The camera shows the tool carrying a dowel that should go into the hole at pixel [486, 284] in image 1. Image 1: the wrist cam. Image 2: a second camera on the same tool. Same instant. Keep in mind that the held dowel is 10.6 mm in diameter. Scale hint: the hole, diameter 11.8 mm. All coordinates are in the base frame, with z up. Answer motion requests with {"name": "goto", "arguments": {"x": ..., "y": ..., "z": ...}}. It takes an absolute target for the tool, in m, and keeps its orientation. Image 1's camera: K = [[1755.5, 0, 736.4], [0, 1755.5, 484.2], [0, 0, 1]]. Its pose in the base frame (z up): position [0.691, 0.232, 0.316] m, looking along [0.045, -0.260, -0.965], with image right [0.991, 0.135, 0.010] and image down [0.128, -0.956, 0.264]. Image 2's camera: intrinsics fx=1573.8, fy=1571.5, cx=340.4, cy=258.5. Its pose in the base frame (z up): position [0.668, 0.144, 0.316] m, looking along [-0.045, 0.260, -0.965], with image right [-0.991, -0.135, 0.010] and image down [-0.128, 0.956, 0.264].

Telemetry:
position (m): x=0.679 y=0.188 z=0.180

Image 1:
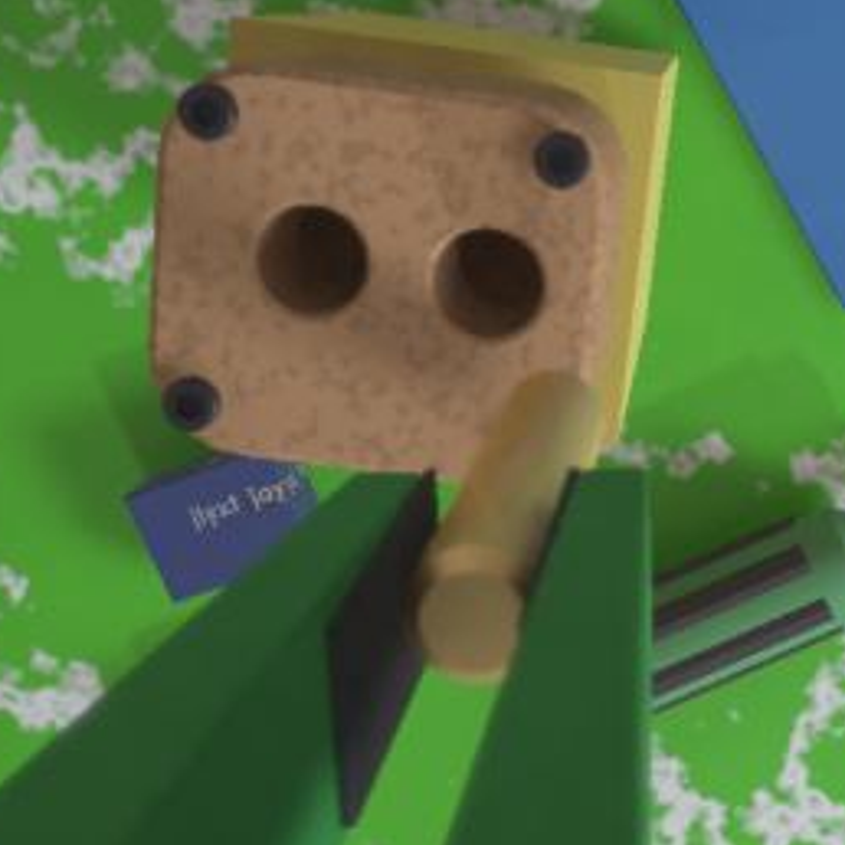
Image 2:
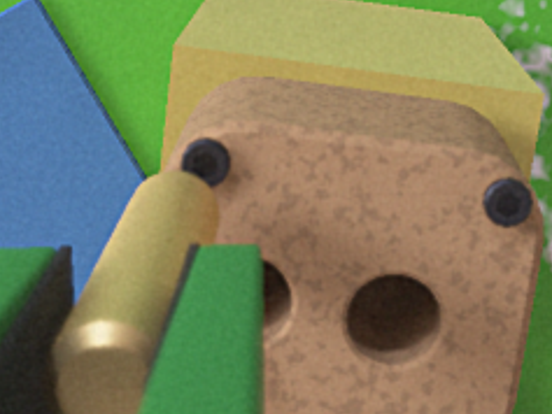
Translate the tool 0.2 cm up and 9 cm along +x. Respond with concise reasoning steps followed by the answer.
Now at x=0.679 y=0.188 z=0.180
Move by x=0.090 y=0.000 z=0.002
x: 0.679 + 0.090 = 0.769
y: 0.188 + 0.000 = 0.188
z: 0.180 + 0.002 = 0.182
=> {"name": "goto", "arguments": {"x": 0.769, "y": 0.188, "z": 0.182}}
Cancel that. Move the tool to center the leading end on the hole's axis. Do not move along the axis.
{"name": "goto", "arguments": {"x": 0.670, "y": 0.200, "z": 0.180}}
